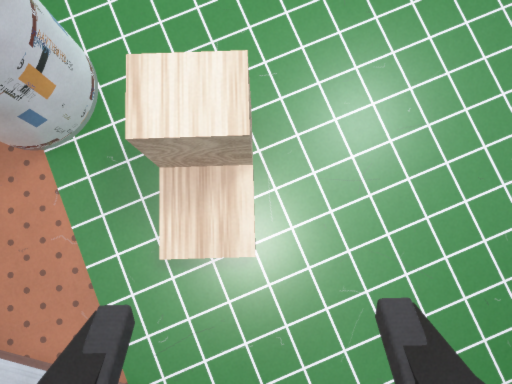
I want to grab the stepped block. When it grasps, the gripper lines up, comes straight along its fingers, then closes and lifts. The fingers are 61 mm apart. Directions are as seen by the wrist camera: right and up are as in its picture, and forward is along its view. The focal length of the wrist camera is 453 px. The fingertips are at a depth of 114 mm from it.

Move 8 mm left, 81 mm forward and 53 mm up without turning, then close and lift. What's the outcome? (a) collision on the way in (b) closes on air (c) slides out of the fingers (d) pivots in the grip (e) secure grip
a
